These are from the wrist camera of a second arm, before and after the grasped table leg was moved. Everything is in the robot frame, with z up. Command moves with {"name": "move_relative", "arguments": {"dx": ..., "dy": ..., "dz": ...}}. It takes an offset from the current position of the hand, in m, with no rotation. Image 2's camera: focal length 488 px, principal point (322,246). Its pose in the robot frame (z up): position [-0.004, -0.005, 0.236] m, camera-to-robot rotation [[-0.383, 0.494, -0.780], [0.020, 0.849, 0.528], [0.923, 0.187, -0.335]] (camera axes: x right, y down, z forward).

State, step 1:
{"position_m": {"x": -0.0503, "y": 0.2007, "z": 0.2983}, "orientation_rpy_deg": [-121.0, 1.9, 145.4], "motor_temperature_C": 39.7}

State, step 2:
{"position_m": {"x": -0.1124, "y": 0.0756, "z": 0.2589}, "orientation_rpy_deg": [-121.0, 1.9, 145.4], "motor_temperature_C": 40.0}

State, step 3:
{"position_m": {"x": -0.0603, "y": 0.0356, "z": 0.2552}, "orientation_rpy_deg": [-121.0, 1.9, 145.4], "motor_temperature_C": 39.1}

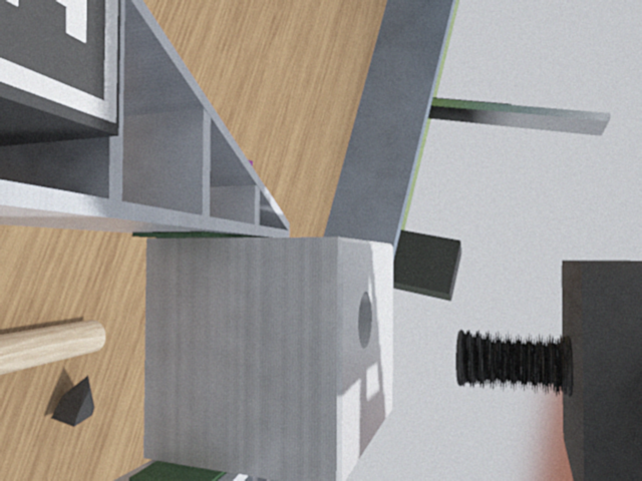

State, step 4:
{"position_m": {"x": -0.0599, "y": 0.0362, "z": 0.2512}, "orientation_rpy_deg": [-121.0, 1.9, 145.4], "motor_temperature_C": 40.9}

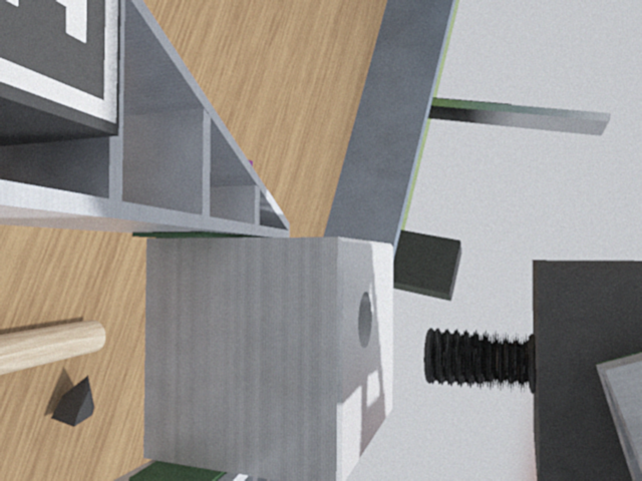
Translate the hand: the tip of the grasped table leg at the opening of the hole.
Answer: {"name": "move_relative", "arguments": {"dx": -0.0071, "dy": 0.0027, "dz": -0.0115}}
